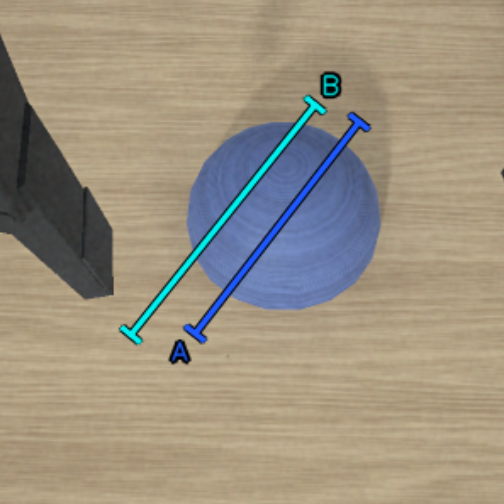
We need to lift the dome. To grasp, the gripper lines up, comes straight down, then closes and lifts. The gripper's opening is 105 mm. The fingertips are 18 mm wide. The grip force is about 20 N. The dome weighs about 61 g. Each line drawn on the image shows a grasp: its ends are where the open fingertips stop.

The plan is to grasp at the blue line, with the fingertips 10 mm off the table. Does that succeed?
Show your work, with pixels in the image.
Open fingertips: [195, 333] and [359, 122]
Way in: clear.
The fingers overlap it by 27 mm from their tips.
Width at the pads: 69 mm
Once gripped, the pads press on it about 15° from head-on.
Weight: about 61 g
Center of mass: [284, 199], 3 mm horizontally from the middle of where it's gripped
The pads can hold that.
Answer: Yes
